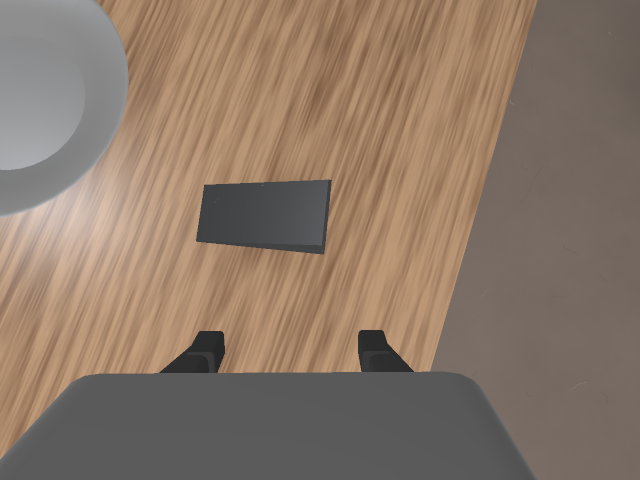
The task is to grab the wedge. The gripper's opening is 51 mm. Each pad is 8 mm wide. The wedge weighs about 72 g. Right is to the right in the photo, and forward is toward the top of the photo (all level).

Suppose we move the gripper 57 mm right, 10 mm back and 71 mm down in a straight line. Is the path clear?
Yes.
